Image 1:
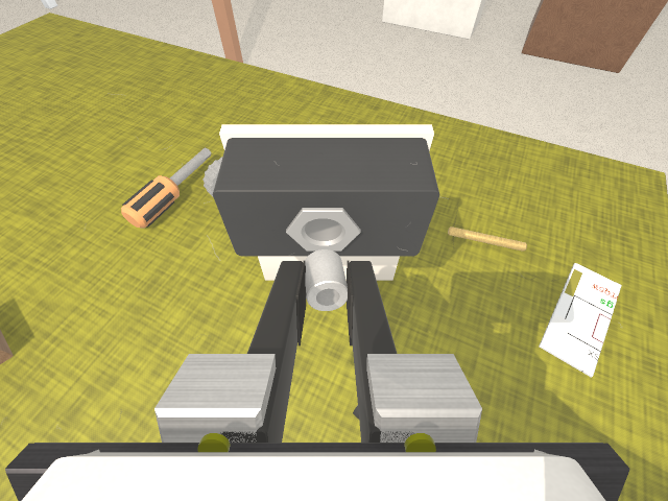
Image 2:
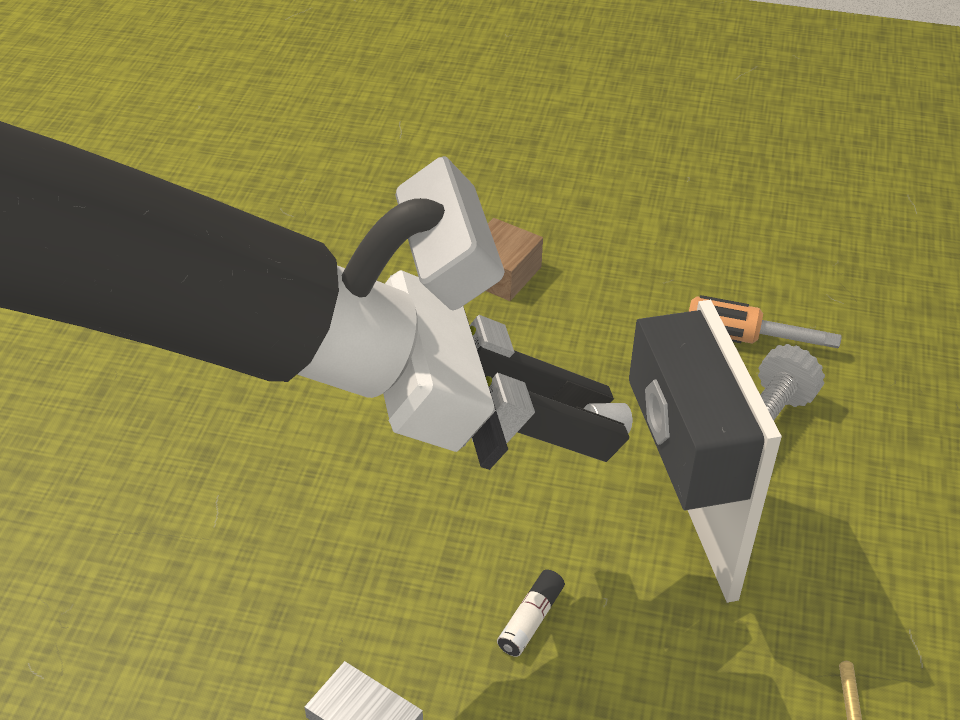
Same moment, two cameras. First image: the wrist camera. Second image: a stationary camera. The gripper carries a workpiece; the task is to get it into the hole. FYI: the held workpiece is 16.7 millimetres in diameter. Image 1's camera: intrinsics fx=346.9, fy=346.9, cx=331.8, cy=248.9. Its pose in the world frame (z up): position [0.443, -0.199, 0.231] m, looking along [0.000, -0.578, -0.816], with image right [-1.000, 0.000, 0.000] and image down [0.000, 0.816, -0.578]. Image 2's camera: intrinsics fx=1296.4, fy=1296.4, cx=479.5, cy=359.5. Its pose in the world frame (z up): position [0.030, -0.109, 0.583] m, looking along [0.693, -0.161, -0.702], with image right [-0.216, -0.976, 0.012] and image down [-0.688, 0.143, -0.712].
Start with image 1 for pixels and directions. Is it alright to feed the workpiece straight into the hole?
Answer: Not yet. Tilt the workpiece's rear end 6° to the left and 17° away from the viewer, pivoting on its leading end. Shift the workpiece 1.0 mm toward the viewer. Then slide it straight in.
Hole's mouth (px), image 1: (323, 232)
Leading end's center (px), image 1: (323, 264)
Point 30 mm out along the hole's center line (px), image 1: (322, 290)
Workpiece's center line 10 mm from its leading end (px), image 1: (325, 280)
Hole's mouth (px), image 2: (655, 412)
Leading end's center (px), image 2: (623, 419)
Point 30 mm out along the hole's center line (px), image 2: (598, 421)
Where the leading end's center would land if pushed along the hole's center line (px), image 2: (654, 414)
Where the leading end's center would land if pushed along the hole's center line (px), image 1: (323, 234)
